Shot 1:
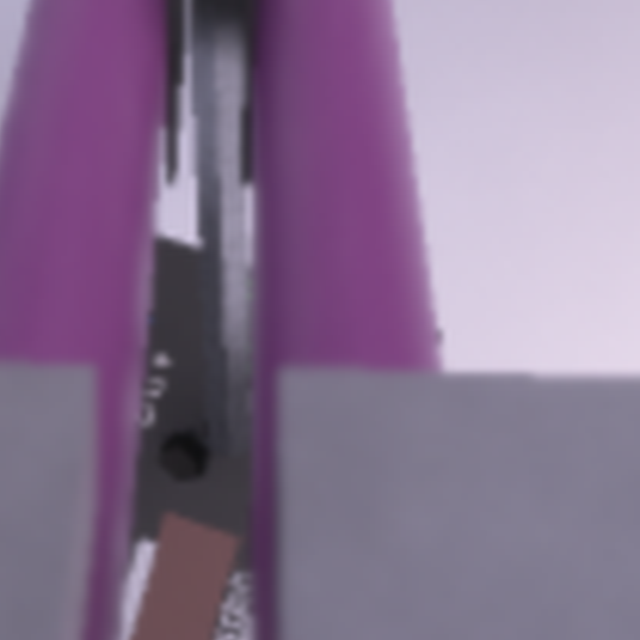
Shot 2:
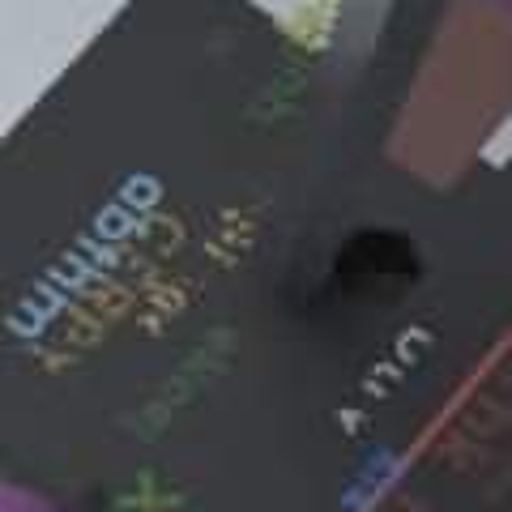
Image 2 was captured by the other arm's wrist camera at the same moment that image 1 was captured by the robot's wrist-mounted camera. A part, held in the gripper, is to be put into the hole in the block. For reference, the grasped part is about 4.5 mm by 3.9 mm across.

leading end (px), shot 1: [230, 437]
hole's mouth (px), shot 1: [185, 455]
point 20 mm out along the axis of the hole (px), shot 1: [235, 384]
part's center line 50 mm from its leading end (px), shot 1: [219, 124]
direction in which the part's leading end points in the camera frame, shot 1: [0.02, 0.67, 0.74]
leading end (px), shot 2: [292, 259]
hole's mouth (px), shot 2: [375, 265]
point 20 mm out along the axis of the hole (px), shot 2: [353, 85]
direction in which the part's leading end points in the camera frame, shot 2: [-0.18, 0.15, 0.97]
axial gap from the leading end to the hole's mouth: 1 mm
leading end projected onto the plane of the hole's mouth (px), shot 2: [293, 266]
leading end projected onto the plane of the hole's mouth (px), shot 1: [228, 440]
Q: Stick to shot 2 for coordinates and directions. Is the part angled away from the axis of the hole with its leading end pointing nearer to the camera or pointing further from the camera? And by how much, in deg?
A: further, 15.6 deg
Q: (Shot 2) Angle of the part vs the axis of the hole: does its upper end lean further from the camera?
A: no
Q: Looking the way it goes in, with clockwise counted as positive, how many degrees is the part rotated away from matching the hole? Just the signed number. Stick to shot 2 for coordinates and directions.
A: -13.7
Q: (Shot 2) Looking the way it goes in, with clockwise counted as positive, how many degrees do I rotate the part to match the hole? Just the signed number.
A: +13.7
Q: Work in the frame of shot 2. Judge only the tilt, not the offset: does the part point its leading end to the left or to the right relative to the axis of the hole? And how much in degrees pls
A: left, 6.7 deg
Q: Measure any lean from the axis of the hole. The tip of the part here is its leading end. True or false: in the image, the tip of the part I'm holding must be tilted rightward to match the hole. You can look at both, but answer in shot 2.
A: True
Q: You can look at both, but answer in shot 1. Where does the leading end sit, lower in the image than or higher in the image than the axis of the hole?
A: higher
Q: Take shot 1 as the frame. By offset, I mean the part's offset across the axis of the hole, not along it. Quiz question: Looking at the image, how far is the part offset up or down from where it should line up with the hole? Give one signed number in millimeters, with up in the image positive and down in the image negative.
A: +2 mm
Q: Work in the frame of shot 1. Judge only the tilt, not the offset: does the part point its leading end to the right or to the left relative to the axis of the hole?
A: right
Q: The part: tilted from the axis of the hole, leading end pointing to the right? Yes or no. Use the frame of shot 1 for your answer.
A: yes
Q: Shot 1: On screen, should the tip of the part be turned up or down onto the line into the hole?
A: up
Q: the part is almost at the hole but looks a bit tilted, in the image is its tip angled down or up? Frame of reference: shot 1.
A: its tip is angled down.
